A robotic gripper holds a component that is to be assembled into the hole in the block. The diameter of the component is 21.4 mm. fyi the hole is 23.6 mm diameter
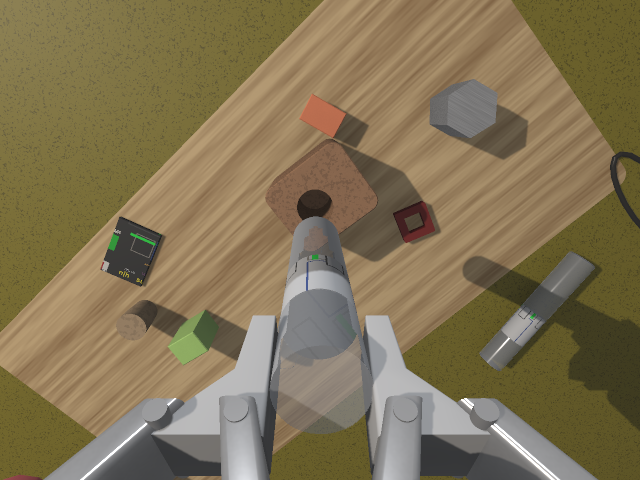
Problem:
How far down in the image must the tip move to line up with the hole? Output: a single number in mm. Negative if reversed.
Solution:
1
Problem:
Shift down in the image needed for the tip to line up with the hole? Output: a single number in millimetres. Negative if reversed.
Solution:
1
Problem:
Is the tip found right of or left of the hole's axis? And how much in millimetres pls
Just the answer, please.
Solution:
0 mm
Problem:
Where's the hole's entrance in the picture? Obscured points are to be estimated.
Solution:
(315, 207)
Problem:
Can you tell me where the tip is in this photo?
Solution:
(315, 238)
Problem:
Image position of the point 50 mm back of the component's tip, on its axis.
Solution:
(317, 277)
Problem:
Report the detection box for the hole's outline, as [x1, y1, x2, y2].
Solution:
[297, 189, 333, 225]
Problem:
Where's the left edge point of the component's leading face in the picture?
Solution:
(295, 238)
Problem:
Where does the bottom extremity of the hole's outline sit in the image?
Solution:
(315, 225)
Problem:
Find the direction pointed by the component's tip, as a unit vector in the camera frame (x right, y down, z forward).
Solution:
[-0.02, -0.29, 0.96]
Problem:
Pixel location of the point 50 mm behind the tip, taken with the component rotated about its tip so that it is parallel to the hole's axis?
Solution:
(317, 277)
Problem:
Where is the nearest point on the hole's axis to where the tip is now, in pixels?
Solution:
(316, 240)
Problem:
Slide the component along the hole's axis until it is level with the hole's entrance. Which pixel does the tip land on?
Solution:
(314, 206)
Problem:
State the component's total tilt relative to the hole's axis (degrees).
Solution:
0°
